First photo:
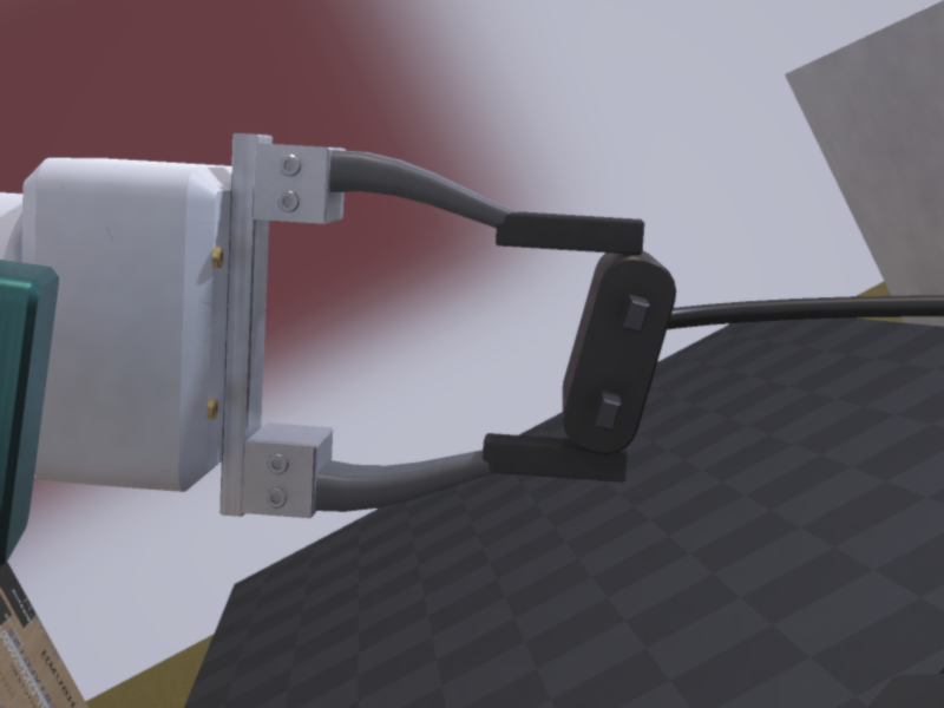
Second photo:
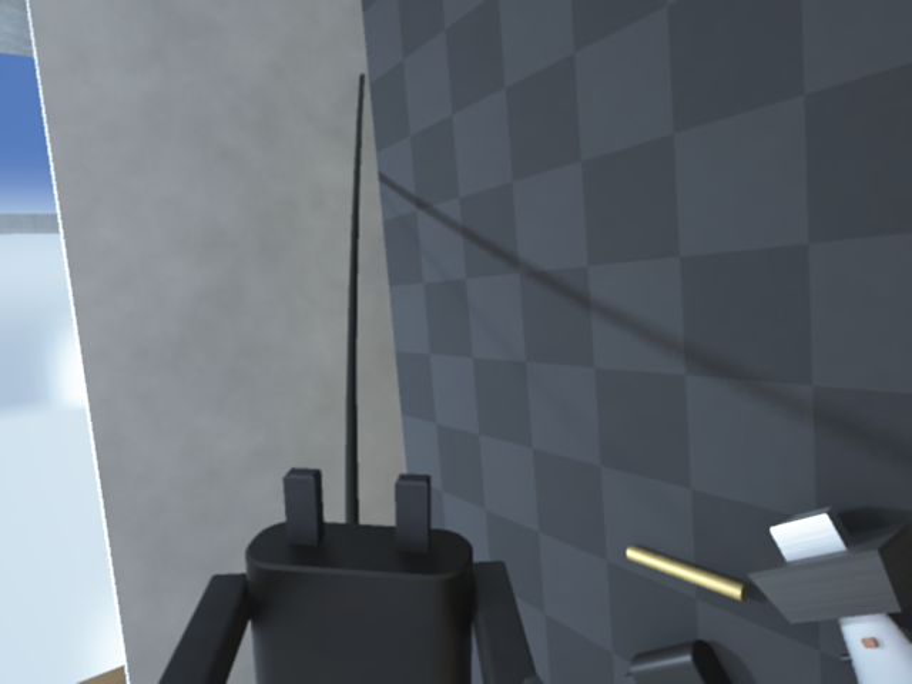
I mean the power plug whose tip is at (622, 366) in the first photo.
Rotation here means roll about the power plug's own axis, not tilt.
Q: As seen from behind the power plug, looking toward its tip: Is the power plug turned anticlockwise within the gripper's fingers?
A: yes

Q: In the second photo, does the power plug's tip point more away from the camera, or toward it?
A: toward
